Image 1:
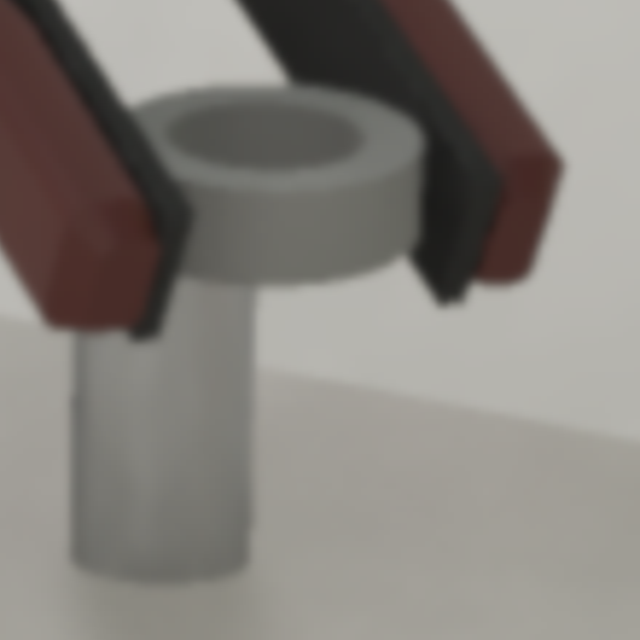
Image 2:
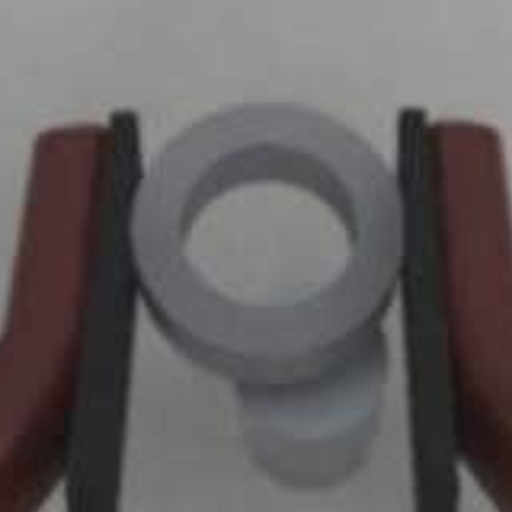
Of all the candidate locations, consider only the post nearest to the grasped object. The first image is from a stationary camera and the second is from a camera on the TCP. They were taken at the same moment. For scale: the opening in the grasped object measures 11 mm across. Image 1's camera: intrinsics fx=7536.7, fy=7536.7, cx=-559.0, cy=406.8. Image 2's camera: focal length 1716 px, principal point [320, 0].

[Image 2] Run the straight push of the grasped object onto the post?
Not yet. Tilt the grasped object's top 2.3° left and 5.5° toward the camera, pivoting on its leading end. Move the grasped object 2.4 mm right and 6.3 mm toward the camera. Then push it straight on.
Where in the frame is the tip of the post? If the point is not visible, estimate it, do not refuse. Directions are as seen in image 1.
[166, 234]
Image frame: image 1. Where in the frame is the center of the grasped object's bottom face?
[261, 233]
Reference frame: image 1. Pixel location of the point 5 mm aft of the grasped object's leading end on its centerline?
[264, 147]
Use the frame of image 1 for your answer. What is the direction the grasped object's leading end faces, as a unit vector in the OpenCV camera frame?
[0.00, 0.93, 0.38]
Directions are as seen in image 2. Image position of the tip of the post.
[309, 357]
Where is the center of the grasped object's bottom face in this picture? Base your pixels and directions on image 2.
[267, 258]
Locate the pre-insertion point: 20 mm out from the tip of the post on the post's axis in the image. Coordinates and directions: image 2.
[309, 265]
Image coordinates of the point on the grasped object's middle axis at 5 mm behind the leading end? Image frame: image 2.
[268, 227]
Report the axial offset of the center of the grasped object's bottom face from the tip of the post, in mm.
1.3
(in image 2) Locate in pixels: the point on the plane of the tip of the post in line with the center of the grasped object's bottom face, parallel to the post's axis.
[268, 264]
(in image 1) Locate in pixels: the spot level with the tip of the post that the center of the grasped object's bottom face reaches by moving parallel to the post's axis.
[260, 256]
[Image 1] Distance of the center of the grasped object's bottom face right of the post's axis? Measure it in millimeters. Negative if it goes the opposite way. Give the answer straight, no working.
5.2
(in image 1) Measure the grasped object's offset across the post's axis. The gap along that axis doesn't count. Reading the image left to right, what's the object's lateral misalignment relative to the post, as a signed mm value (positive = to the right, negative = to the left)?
+5.2 mm
